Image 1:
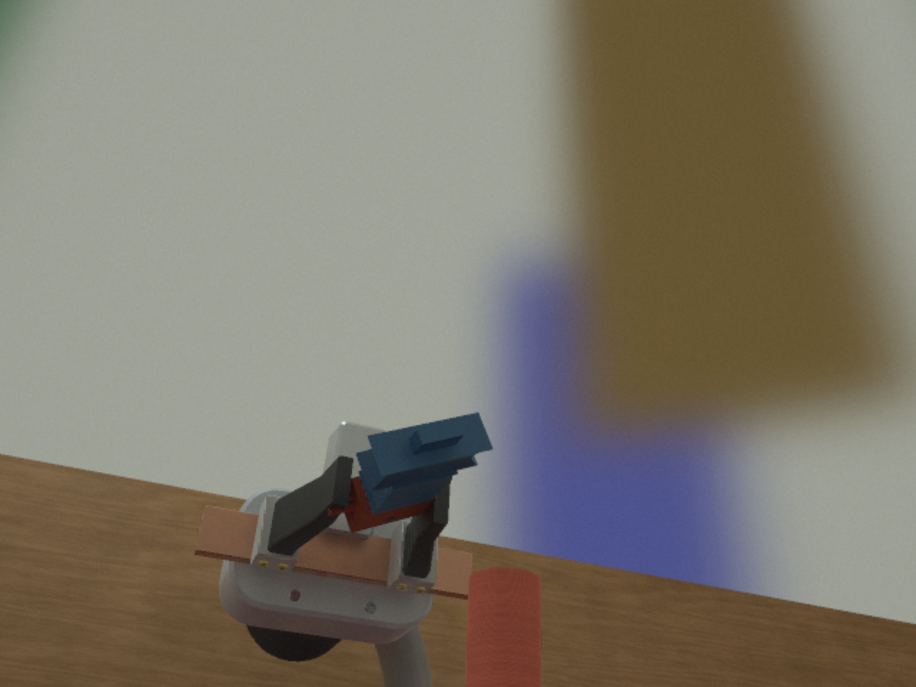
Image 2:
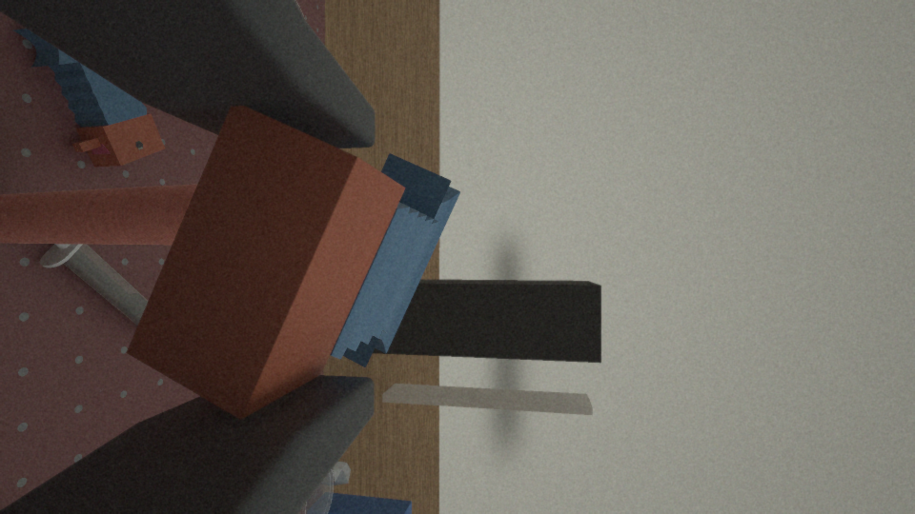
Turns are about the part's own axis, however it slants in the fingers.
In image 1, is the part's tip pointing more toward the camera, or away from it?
Toward
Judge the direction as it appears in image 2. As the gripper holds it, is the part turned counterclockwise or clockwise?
Clockwise
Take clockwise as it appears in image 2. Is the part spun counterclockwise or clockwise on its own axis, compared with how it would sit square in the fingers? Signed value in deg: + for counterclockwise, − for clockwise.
-25
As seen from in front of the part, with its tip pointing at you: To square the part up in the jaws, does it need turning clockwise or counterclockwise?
Clockwise
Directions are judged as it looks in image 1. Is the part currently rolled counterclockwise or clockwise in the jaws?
Counterclockwise
